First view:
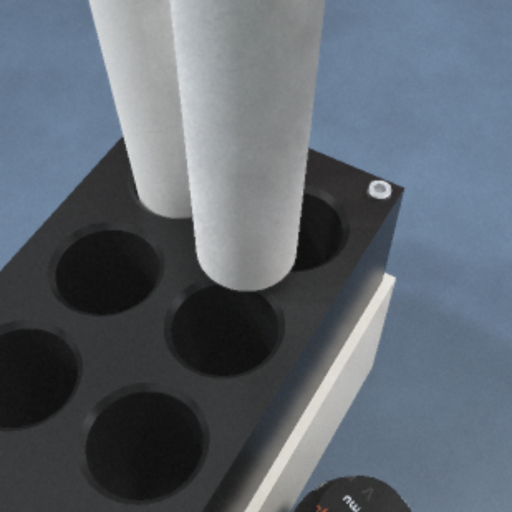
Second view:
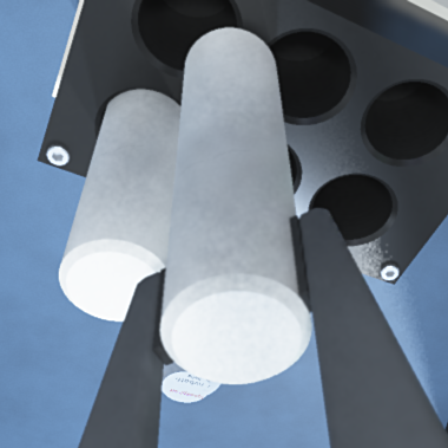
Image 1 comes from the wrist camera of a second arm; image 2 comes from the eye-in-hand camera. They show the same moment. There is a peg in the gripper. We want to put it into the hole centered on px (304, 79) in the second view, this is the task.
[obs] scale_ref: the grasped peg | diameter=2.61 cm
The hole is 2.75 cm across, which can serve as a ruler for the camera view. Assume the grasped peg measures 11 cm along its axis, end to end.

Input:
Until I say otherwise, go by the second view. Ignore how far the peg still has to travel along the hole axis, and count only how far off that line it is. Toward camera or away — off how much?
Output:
4.2 mm toward the camera.

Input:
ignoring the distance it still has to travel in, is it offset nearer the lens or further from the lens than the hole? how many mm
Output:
nearer the lens, 4.2 mm

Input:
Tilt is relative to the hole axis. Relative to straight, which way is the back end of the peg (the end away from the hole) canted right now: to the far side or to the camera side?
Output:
Camera side

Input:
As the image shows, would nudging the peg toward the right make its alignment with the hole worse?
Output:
No

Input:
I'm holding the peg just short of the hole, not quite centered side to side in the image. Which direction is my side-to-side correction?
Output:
Rightward.

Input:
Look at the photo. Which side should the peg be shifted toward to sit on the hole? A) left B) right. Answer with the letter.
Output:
B

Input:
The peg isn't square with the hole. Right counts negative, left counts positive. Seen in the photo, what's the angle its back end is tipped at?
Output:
-2°
